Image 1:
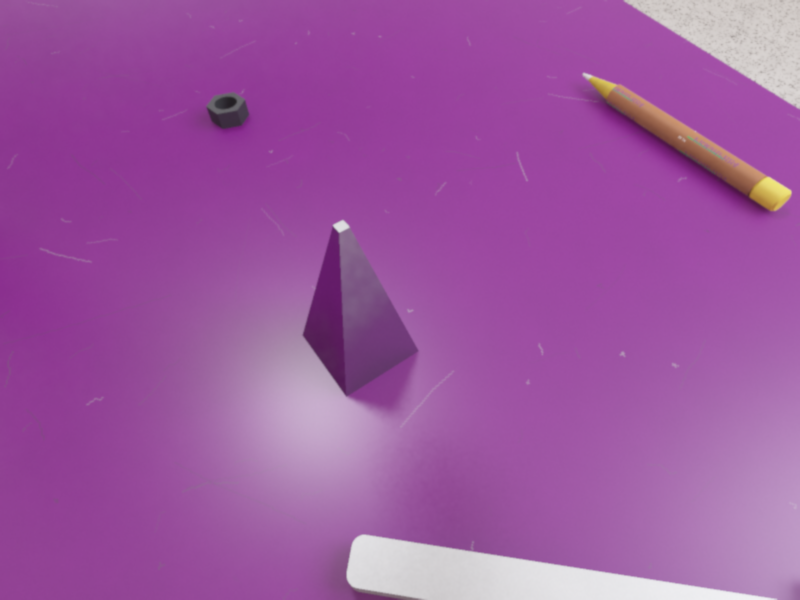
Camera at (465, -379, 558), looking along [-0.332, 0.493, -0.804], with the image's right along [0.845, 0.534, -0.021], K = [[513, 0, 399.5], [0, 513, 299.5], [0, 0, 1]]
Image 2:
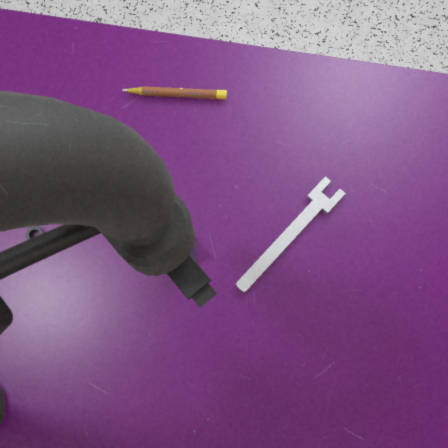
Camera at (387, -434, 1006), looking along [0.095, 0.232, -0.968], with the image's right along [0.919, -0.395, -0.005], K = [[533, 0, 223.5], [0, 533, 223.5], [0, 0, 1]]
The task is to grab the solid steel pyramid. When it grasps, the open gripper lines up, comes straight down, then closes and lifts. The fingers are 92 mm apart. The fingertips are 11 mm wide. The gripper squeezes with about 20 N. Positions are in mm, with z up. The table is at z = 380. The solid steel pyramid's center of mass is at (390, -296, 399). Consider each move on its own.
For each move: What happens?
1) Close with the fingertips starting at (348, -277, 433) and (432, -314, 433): It's held firmly, and lifts cleanly.
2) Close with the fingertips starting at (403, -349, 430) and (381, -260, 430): It's held firmly, and lifts cleanly.
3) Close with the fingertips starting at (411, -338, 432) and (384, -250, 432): It slips out as the fingers close.
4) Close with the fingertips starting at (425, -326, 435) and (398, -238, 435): The fingers miss it, and close on air.
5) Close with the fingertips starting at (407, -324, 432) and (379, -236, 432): A finger catches its edge, and pushes it aside.
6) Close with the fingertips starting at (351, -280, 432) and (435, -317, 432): It's held firmly, and lifts cleanly.
